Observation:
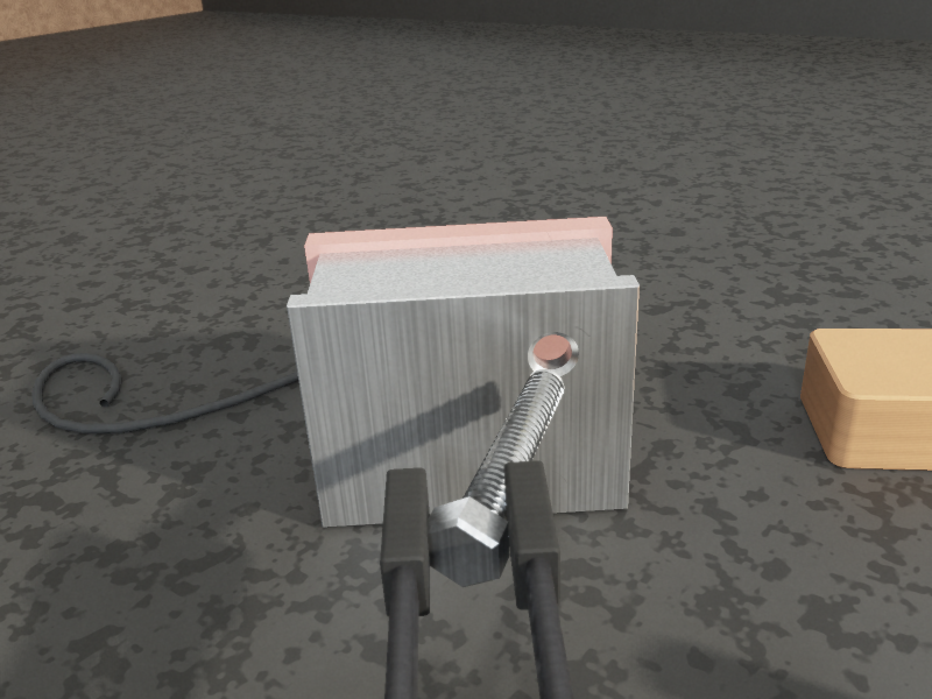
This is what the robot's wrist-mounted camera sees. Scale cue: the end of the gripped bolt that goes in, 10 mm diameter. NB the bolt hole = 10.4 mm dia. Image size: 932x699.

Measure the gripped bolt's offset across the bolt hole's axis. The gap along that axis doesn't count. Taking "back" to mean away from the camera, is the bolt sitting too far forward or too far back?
too far back

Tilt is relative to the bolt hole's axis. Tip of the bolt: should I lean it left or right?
Left.

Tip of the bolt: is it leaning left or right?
Right.

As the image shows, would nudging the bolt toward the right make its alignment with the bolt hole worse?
No

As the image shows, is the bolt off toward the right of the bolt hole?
No

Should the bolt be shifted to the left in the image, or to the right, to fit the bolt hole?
It should be shifted to the right.
